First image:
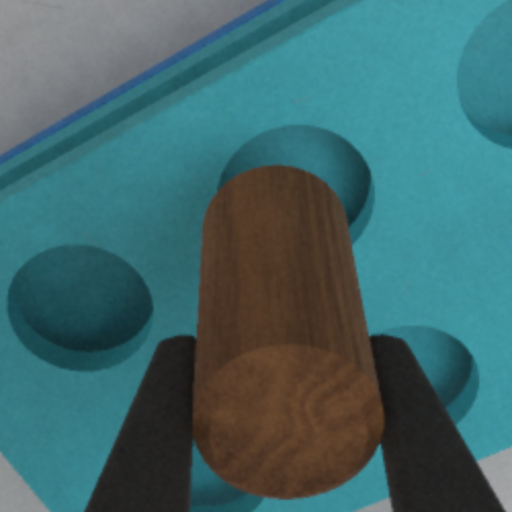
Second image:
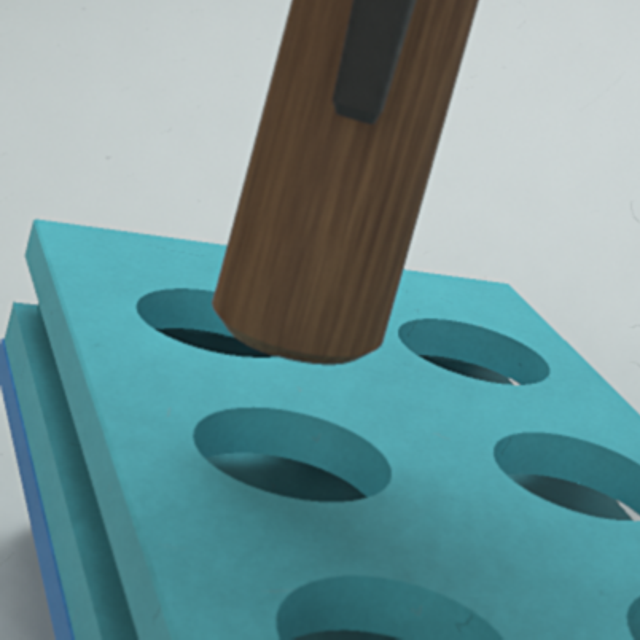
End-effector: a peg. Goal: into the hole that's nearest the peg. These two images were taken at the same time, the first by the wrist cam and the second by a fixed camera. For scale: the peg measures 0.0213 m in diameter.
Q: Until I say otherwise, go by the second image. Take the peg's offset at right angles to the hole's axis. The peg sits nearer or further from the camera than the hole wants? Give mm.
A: Nearer, 3.4 mm.
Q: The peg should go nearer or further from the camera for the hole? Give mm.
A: Further, 3.4 mm.
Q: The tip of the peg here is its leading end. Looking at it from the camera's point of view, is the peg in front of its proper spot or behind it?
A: front
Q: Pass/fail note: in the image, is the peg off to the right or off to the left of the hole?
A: Off to the left
